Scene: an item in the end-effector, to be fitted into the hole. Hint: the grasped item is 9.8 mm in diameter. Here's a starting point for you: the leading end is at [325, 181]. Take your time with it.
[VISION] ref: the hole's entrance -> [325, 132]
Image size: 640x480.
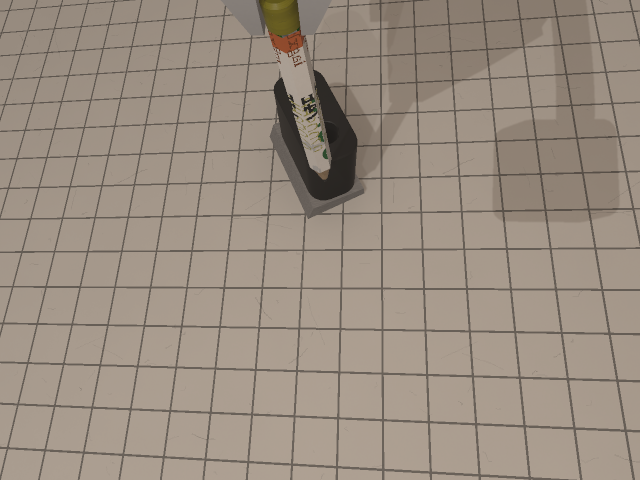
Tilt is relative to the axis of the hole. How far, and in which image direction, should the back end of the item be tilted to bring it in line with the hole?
5.6° to the right

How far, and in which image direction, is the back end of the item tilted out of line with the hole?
5.6° to the left

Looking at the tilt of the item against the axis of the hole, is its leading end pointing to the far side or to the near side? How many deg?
2.8° to the far side

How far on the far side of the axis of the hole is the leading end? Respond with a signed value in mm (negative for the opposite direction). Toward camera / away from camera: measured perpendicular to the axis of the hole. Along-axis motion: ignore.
-28.4

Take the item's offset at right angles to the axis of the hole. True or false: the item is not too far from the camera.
True
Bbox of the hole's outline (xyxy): [311, 121, 338, 144]
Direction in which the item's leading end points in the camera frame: [0.13, 0.33, 0.93]
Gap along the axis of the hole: 3.5 mm
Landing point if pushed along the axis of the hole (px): [325, 184]
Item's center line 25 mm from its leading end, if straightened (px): [324, 149]
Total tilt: 6.3°
